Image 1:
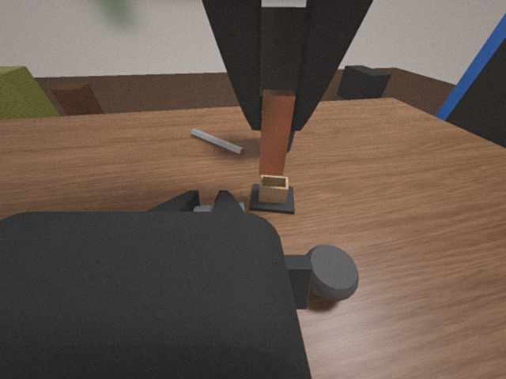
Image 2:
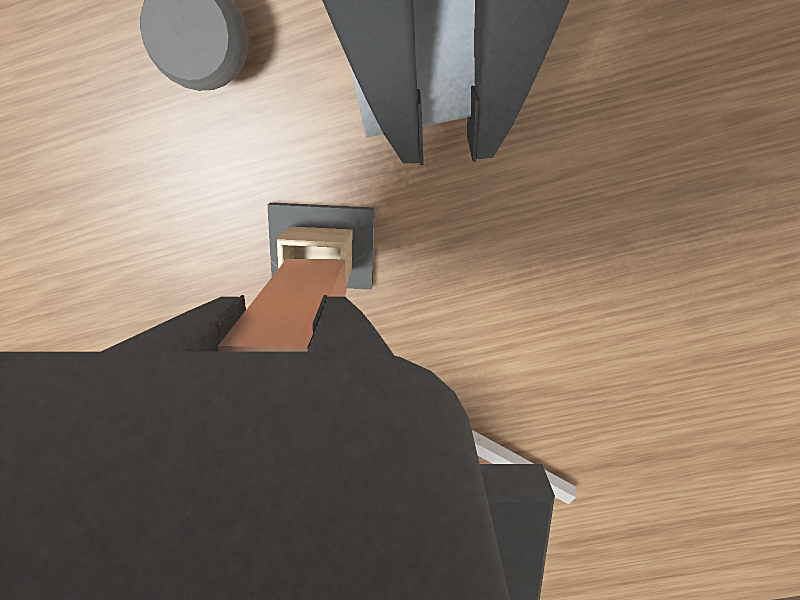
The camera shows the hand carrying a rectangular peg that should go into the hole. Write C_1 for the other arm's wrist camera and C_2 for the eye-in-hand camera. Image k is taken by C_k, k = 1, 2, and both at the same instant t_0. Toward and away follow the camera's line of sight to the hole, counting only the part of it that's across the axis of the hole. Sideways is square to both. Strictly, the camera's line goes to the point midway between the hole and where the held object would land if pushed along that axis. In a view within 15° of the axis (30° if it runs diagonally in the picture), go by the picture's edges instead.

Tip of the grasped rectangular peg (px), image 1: (270, 171)
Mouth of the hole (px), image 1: (274, 181)
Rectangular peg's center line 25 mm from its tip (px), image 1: (273, 141)
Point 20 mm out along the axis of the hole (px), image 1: (276, 160)
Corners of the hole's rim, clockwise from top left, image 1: (263, 176), (285, 177), (286, 187), (262, 185)
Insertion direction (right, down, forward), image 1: [-0.02, 0.73, 0.69]
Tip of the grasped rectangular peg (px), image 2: (316, 275)
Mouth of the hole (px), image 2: (311, 263)
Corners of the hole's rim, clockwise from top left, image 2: (282, 245), (340, 248), (340, 281), (283, 278)
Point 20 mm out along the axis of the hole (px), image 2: (298, 286)
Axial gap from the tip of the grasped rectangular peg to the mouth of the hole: 10.2 mm
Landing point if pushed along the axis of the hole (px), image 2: (322, 264)
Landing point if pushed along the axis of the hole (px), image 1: (269, 181)
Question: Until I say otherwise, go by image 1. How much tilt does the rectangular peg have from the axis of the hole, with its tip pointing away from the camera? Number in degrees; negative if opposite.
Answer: 0
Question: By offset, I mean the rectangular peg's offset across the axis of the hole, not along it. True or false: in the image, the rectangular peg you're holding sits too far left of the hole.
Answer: True
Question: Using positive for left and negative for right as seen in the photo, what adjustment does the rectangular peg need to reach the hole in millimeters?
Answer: -3.6 mm
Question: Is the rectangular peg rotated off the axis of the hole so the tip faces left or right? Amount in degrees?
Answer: 0 deg
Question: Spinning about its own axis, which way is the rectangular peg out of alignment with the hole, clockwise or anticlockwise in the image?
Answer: It's out anticlockwise.
